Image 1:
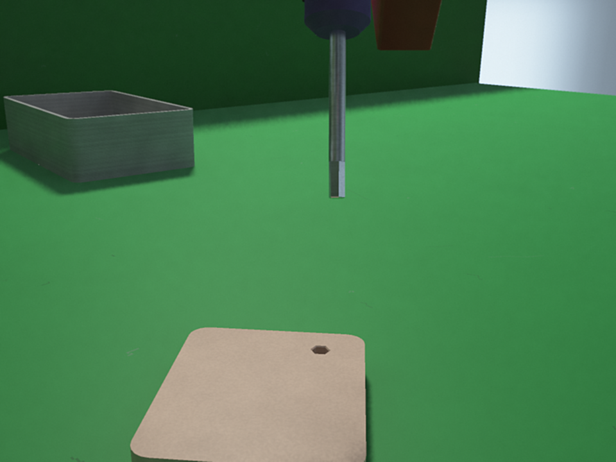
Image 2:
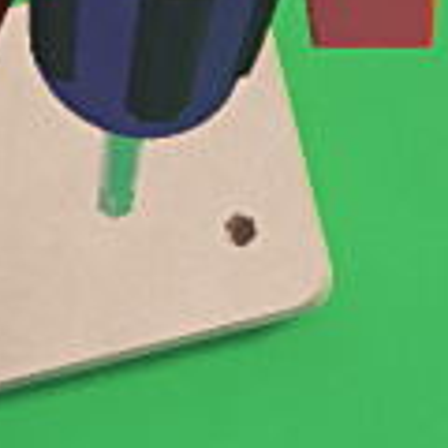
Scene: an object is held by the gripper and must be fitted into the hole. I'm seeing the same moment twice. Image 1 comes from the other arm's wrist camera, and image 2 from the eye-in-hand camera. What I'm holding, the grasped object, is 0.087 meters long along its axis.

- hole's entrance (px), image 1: [320, 349]
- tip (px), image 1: [336, 198]
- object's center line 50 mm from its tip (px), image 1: [337, 19]
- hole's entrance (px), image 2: [239, 230]
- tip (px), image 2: [114, 202]
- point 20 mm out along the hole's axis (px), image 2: [206, 207]
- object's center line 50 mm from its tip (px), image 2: [139, 36]
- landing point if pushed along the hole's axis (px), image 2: [214, 260]
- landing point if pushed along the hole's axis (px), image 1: [331, 358]

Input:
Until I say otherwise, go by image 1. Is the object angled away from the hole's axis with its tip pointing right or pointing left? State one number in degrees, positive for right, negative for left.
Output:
1

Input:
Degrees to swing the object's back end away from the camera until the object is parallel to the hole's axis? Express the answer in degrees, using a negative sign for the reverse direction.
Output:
-21

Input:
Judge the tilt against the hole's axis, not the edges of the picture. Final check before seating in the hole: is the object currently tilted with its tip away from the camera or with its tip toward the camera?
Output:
It is tilted with its tip 21° toward the camera.

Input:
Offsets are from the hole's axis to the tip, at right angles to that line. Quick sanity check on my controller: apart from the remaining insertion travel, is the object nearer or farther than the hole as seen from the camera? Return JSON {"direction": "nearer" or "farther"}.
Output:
{"direction": "nearer"}

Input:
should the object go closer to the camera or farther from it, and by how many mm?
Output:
farther from the camera, 4.9 mm

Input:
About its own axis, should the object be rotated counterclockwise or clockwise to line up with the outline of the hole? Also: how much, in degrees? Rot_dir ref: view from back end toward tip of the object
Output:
Hard to tell from this view: probably between 5° counterclockwise and 33° counterclockwise. A closer look or another angle would help.

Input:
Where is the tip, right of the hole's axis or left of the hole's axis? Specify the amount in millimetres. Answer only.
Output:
right, 3.4 mm

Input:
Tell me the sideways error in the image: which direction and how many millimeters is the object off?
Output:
Right, 3.4 mm
